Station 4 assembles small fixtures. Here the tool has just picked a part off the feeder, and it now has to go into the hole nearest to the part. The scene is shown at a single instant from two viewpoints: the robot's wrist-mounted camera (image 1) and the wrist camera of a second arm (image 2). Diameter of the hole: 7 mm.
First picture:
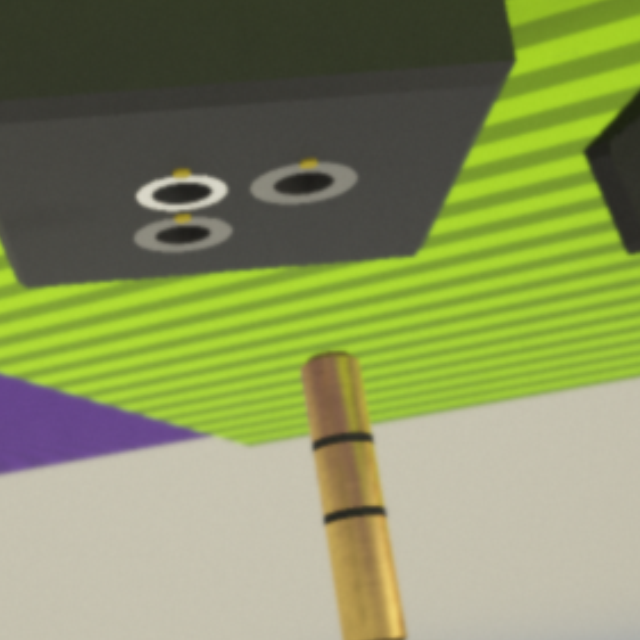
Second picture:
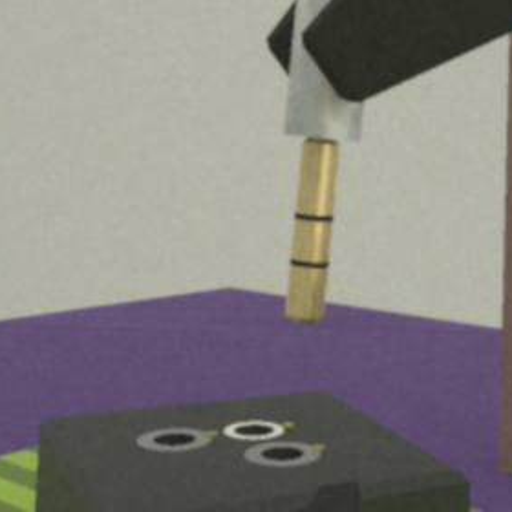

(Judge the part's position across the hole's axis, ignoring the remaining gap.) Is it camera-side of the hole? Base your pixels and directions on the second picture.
No.

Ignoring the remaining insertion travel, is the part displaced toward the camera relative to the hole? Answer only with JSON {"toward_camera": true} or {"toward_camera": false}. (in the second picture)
{"toward_camera": false}

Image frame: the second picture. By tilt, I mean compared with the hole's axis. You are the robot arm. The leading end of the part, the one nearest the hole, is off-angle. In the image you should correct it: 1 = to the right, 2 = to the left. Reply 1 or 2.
1

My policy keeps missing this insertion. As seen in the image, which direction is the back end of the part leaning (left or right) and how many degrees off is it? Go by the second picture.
Right, 4 degrees

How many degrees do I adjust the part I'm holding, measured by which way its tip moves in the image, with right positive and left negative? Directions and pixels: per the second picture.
4°

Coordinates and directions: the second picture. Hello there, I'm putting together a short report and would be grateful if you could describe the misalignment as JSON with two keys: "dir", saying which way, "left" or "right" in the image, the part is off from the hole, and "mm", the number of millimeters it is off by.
{"dir": "right", "mm": 2.6}

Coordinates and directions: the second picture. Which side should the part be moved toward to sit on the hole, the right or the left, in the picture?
left

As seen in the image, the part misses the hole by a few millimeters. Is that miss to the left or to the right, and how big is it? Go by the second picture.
To the right, 2.6 mm
